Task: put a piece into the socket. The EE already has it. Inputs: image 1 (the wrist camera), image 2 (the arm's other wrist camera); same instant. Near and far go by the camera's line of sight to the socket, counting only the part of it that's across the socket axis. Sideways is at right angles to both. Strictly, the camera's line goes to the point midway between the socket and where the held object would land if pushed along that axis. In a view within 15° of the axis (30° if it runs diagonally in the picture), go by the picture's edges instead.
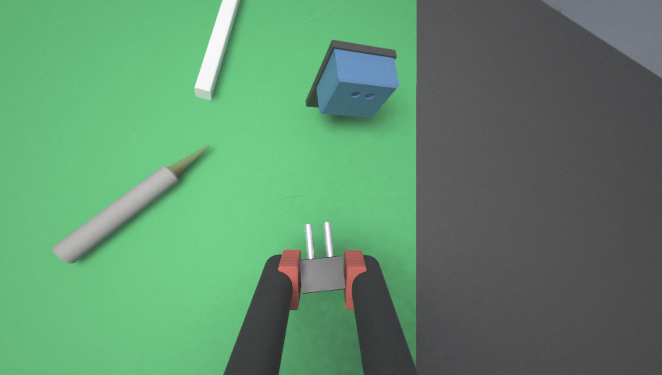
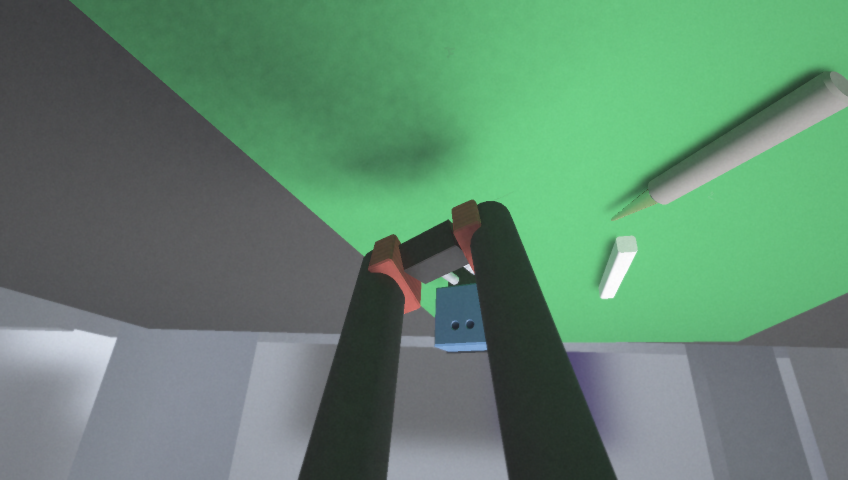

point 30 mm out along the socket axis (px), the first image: [370, 148]
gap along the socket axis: 66 mm
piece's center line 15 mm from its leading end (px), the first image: [320, 259]
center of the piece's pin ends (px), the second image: [465, 275]
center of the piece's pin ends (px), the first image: [317, 223]
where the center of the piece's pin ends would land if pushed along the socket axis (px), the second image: [522, 318]
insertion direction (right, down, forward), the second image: [0.49, 0.37, 0.79]
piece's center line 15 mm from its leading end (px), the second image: [445, 260]
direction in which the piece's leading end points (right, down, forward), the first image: [-0.11, -0.95, 0.28]
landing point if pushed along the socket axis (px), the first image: [304, 90]
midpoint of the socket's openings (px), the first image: [362, 95]
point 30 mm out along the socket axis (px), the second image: [434, 310]
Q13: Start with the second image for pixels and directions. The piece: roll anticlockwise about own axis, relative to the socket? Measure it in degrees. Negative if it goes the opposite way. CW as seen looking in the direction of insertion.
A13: 18
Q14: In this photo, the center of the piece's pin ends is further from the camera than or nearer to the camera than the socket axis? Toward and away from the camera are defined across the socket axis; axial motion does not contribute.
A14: nearer
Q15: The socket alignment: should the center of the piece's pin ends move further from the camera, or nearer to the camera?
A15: further
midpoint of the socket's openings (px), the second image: [462, 324]
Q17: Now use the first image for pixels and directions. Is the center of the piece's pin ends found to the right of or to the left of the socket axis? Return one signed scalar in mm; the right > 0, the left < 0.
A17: -28
